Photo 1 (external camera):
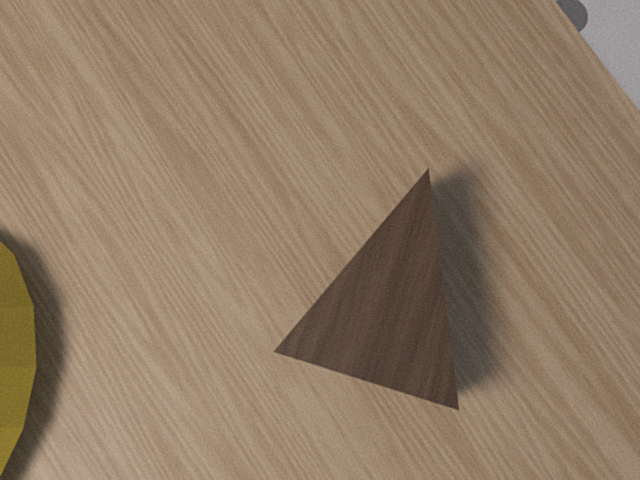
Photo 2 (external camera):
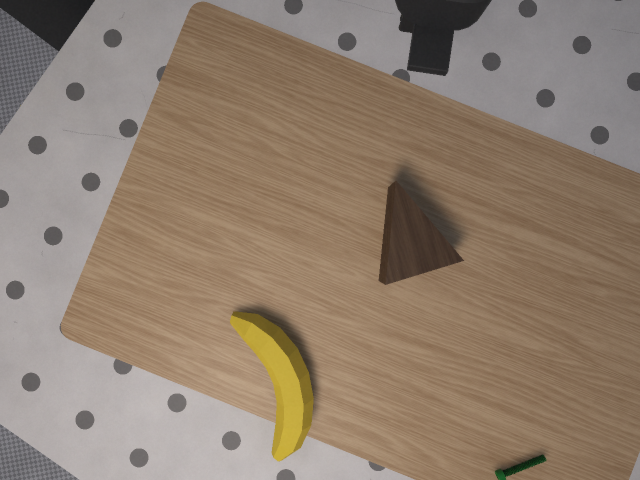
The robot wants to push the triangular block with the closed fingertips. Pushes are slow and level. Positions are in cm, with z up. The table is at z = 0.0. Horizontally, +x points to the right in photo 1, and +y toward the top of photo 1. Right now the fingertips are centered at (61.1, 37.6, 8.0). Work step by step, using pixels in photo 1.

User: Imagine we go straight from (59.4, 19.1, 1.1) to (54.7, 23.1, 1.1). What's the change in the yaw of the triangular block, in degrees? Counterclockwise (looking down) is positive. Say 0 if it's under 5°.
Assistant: Center of mass: (382, 310)
Path: (544, 451) to (416, 343)
Looking along the push, its line passes 0.1 cm left of the center of mass.
The fingertip meets that side 46° from head-on, so it slides along it, and the force ends up left of the center of mass.
That turns it clockwise.
Answer: -16
